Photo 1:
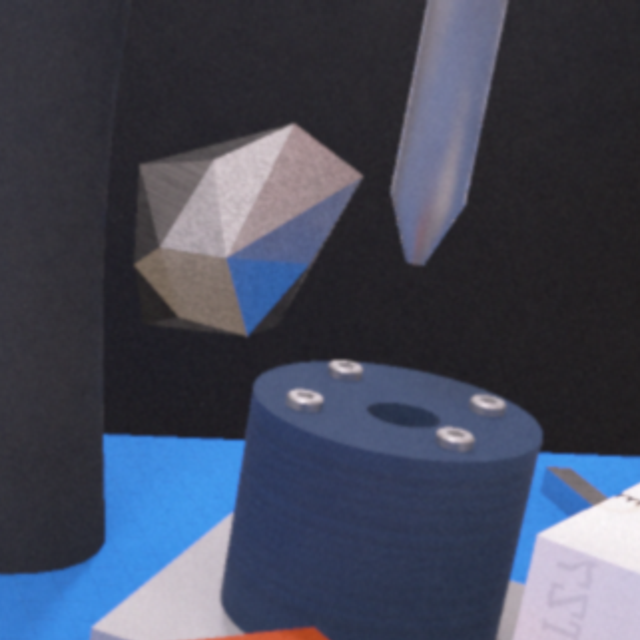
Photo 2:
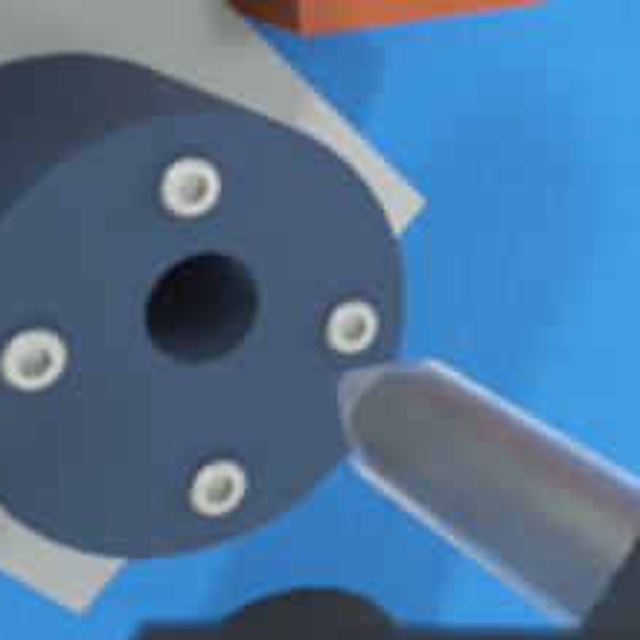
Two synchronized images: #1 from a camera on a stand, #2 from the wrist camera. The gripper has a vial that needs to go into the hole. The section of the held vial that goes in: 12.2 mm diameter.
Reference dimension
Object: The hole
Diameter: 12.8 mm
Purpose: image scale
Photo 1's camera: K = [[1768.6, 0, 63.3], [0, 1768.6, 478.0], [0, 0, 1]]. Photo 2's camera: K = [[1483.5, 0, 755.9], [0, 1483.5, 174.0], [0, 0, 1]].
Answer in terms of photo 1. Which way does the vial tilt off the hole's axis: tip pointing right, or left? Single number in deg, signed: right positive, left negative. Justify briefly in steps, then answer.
Tip at (415, 262)
30 mm back along its center line: (451, 82)
If it were straight, that would be at (449, 82)
The difference has a component of 1.5 px right
At about 6.27 px/mm, that's 1.5 / 6.27 = 0.2 mm
Its tail end leans asin(0.2 / 30) = 0° that way
Answer: 0

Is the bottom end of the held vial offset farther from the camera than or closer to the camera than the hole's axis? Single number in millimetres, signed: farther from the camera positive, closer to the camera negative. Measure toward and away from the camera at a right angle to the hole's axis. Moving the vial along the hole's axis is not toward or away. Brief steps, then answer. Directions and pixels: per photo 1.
Photo 1: tip at (415, 262), hole at (403, 415)
Photo 2: tip at (351, 385), hole at (203, 308)
Let g be the gap along the axis, d the offset away from photo 1's camera, and s the offset to the right in photo 1
s ≈ -3.1 mm
In photo 1 it looks 25.5 mm out along the axis: 0.95 g + 0.3 d = 25.5
In photo 2 it looks -1.7 mm across the axis (down is positive): 0.99 d + 0.15 s = -1.7
Solving: g = 27.2 mm, d = -1.2 mm
Answer: -1.2

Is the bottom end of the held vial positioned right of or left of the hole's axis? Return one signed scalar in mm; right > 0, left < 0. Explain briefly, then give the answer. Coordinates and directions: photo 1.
Tip at (415, 262), hole at (403, 415)
Gap along the axis ≈ 27.2 mm
Pushed straight in, it lands at (385, 413)
Its miss has a component of 17.8 px left
Scale that way ≈ 5.84 px/mm
Offset = 17.8 / 5.84 = 3.0 mm
Answer: -3.0
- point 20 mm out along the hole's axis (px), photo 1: (425, 304)
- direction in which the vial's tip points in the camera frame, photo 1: [-0.12, 0.92, 0.36]
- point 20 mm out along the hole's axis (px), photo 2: (286, 363)
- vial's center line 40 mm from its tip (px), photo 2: (594, 545)
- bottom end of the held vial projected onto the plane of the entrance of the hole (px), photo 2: (231, 308)

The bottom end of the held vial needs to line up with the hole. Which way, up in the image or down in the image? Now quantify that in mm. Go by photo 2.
up, 0.9 mm

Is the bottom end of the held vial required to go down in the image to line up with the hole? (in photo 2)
no

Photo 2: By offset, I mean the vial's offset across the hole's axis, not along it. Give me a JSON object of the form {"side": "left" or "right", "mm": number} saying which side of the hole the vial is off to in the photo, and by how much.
{"side": "right", "mm": 3.2}
